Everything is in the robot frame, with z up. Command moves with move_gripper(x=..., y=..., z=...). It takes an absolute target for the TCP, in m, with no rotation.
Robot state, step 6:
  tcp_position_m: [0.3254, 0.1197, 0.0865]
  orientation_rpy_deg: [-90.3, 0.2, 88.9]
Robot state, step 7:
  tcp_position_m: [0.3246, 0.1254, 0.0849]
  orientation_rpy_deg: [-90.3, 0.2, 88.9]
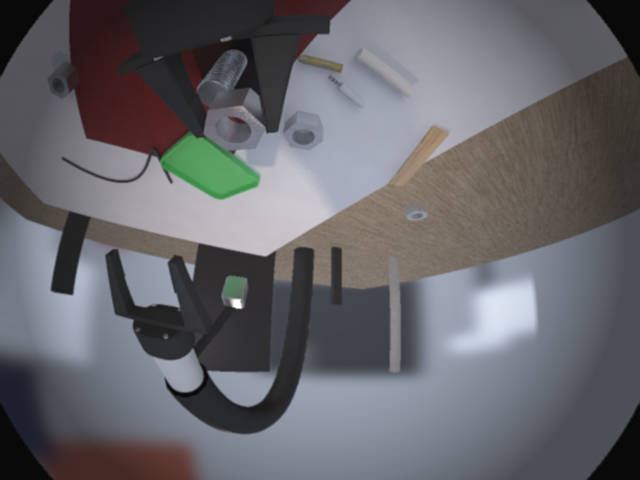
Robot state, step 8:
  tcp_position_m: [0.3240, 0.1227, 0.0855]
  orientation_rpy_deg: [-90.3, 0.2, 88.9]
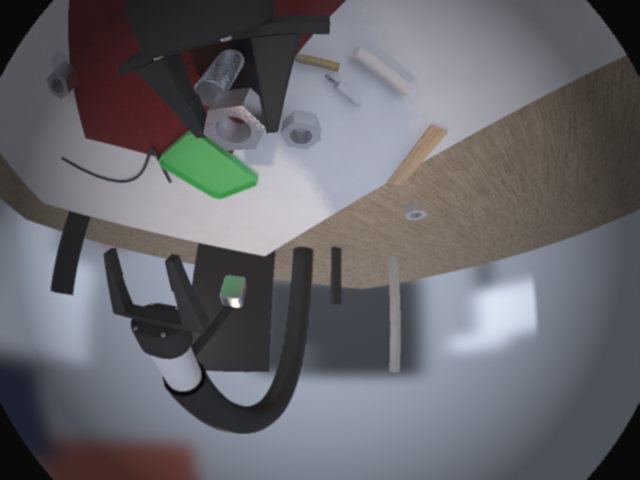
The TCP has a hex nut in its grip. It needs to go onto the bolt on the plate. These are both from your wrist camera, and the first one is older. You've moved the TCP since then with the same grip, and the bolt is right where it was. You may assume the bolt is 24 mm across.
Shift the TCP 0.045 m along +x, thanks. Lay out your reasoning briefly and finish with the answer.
Now at [0.3240, 0.1227, 0.0855]
Move by [0.0450, 0.0000, 0.0000]
x: 0.3240 + 0.0450 = 0.3690
y: 0.1227 + 0.0000 = 0.1227
z: 0.0855 + 0.0000 = 0.0855
Final answer: move_gripper(x=0.3690, y=0.1227, z=0.0855)
